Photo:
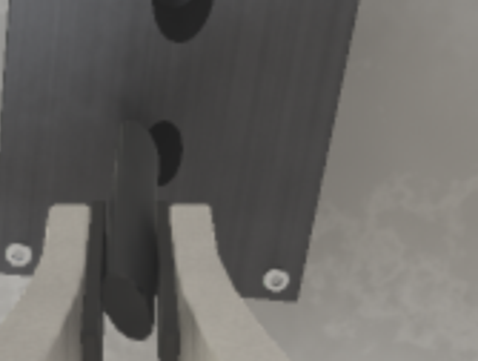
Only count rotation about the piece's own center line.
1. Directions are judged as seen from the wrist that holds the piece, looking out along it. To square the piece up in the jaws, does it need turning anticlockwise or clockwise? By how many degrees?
Clockwise, 23°
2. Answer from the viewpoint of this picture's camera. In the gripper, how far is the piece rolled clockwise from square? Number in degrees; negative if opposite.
-23
